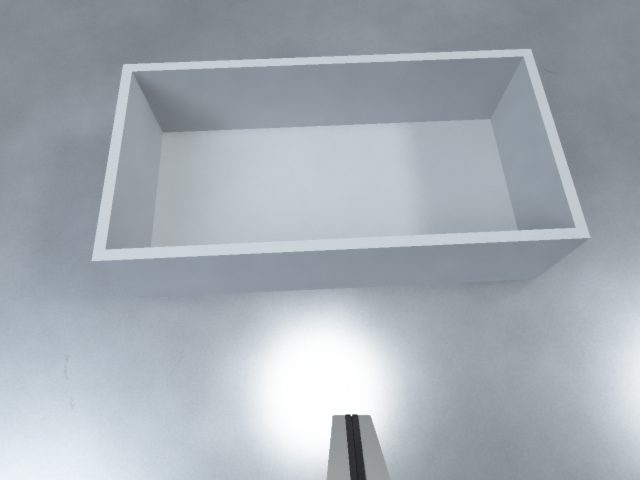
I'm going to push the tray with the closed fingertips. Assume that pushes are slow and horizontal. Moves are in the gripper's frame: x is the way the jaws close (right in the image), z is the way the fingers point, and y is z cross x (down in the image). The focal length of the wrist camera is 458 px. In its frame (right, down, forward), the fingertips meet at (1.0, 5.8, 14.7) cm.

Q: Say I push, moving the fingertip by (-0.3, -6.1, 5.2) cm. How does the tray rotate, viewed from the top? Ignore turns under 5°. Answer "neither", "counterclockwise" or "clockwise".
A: neither
